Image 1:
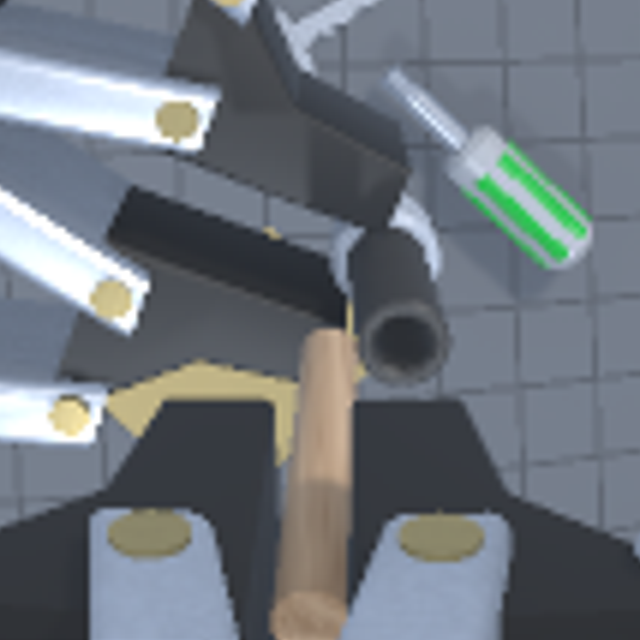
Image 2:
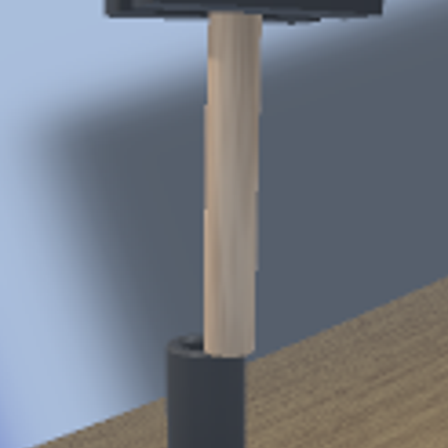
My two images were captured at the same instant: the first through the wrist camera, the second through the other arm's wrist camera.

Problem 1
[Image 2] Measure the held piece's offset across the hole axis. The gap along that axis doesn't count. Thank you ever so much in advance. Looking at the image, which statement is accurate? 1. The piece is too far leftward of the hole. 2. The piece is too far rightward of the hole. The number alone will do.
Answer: 2
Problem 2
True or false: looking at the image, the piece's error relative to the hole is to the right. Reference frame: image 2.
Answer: True
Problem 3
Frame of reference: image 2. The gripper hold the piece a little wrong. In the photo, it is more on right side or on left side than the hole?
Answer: Right side
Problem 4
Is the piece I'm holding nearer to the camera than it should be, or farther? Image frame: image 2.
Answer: It's nearer than it should be.
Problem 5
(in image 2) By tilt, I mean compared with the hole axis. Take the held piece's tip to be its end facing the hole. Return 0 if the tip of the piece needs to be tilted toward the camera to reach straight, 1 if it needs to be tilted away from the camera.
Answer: 0
